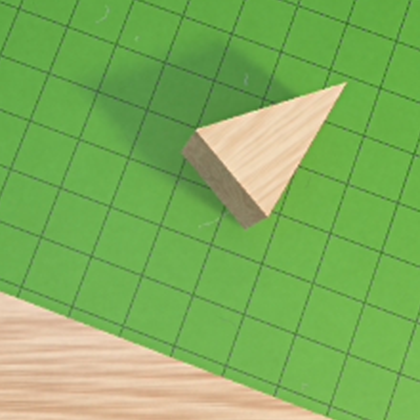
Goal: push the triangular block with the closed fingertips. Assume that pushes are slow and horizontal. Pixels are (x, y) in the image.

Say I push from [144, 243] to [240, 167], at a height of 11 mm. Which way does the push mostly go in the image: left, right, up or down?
right

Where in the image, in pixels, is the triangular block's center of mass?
[257, 153]

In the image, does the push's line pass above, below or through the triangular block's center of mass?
Through it

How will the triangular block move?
It slides along with almost no turn.
